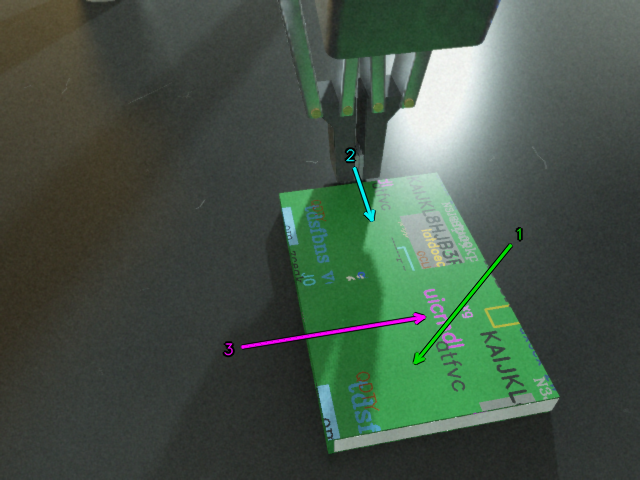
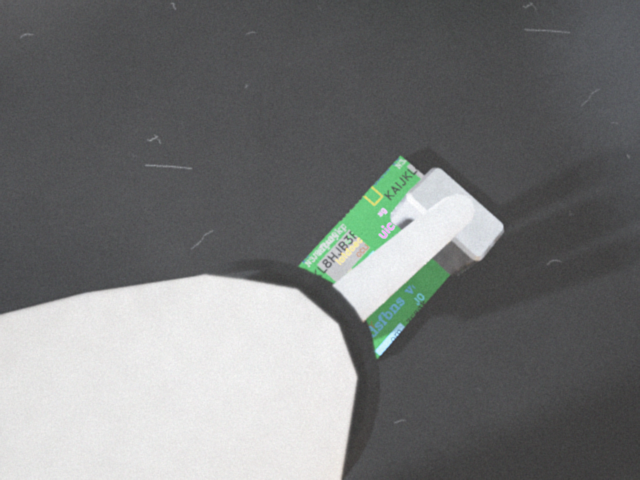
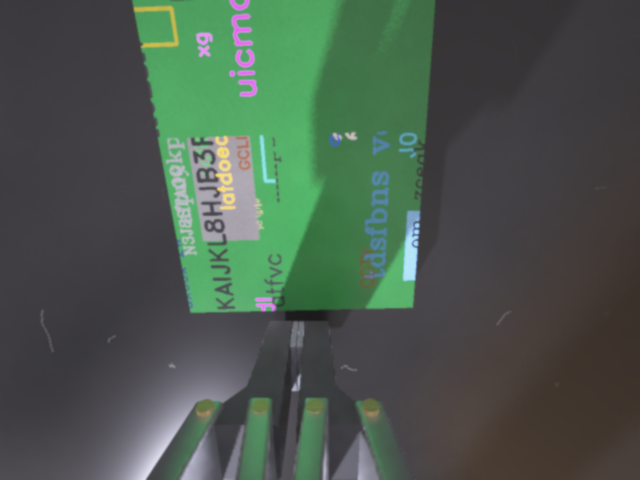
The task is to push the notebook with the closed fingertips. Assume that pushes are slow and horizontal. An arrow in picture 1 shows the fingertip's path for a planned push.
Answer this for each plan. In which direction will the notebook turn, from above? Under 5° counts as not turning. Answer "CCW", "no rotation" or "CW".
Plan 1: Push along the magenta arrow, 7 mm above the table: CCW
